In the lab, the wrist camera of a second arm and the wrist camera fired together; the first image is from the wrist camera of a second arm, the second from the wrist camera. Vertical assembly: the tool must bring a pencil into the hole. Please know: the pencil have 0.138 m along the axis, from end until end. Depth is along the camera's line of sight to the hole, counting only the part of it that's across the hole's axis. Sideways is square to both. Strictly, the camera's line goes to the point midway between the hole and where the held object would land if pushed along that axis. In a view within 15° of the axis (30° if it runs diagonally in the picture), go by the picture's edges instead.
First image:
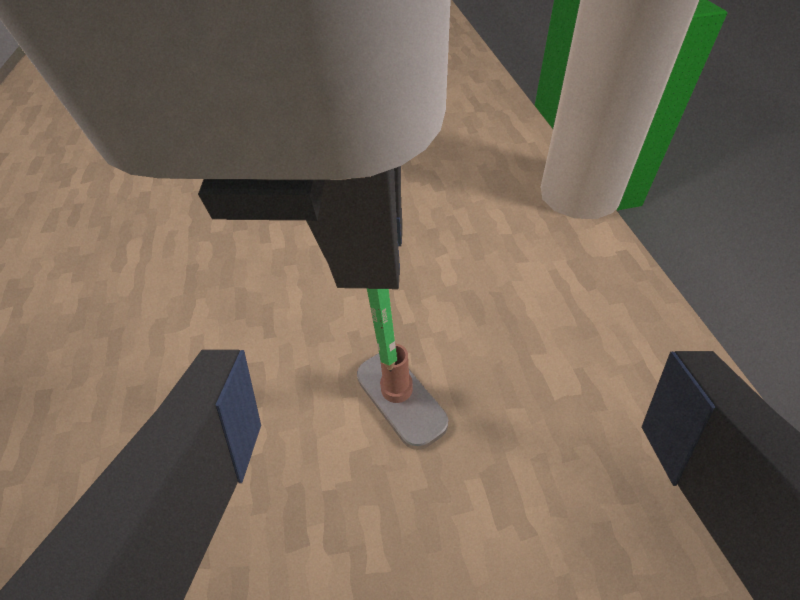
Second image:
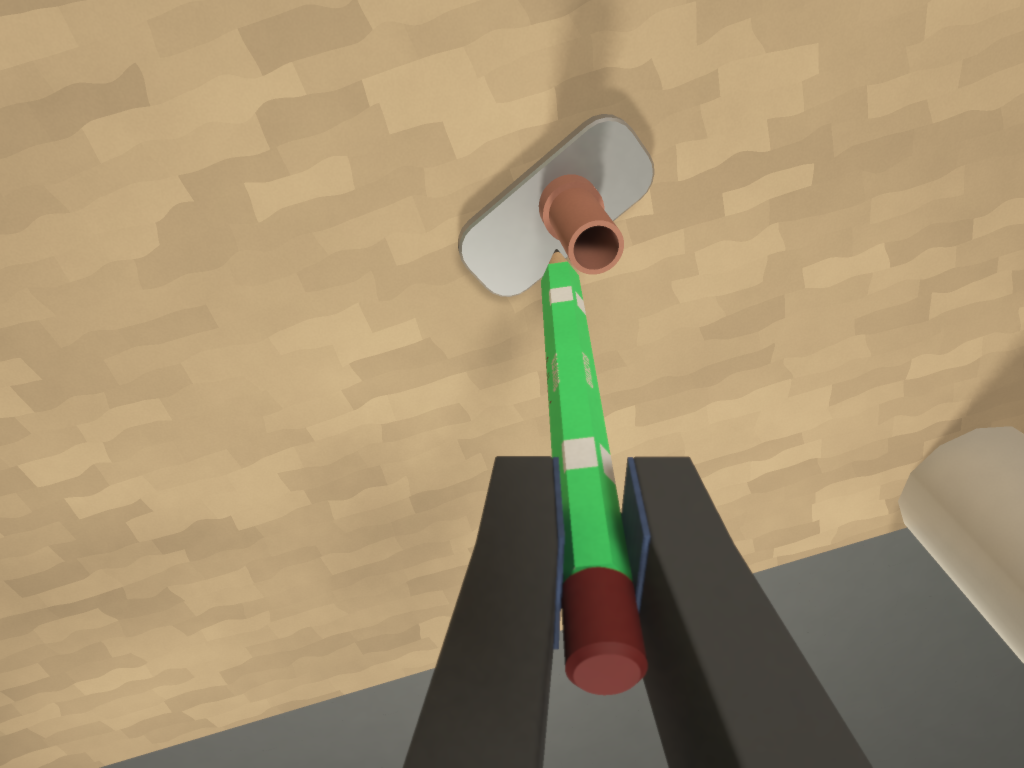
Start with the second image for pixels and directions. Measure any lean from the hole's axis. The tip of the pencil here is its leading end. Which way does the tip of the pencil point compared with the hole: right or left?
Right
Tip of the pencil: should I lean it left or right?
Left.
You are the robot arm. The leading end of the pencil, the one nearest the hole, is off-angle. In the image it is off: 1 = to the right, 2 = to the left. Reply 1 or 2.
1
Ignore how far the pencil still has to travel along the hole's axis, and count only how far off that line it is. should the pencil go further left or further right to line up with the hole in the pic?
further right
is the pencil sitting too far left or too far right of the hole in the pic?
too far left
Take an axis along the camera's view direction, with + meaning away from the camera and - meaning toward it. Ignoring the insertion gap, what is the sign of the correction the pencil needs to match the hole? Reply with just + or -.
+
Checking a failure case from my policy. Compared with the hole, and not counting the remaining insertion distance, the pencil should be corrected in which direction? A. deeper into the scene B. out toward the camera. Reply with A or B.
A
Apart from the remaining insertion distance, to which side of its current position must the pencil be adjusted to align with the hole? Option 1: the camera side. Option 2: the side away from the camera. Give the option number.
2
